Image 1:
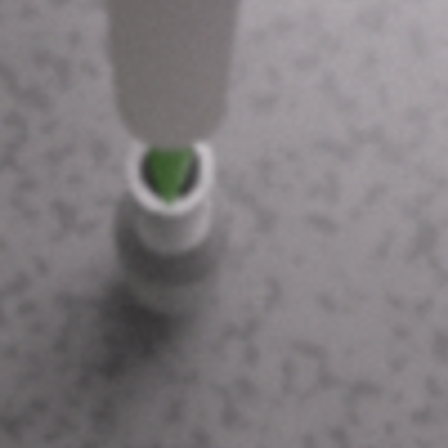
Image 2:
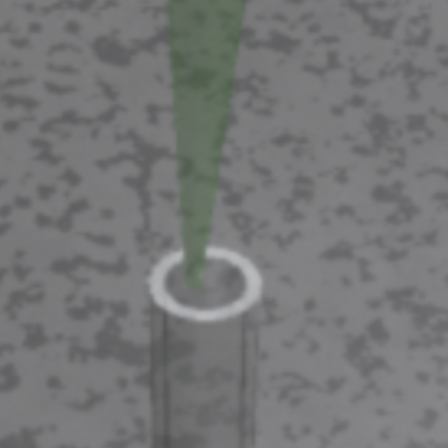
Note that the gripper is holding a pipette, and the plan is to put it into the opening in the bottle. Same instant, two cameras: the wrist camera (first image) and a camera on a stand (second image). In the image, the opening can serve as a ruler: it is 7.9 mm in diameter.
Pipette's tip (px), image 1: (169,201)
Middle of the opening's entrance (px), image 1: (170,169)
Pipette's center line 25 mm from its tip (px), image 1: (170,126)
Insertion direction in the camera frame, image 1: [0.00, -0.06, 1.00]
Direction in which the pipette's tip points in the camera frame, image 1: [-0.01, 0.05, 1.00]
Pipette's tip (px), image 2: (192,285)
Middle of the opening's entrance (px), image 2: (205,282)
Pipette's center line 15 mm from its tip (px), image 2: (199,144)
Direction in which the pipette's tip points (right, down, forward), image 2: [-0.07, 0.74, 0.67]
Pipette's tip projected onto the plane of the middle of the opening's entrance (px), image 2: (192,313)
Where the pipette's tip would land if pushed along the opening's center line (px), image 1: (169,206)
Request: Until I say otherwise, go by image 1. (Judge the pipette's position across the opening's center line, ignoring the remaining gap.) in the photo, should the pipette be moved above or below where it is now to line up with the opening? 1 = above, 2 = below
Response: 1
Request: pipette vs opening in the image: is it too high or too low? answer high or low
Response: low
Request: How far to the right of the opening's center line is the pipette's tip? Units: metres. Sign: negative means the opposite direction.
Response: 0.000
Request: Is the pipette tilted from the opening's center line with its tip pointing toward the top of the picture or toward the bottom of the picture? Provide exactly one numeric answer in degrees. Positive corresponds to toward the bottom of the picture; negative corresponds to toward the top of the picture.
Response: 6
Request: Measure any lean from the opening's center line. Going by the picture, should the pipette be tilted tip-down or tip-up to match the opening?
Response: tip-up
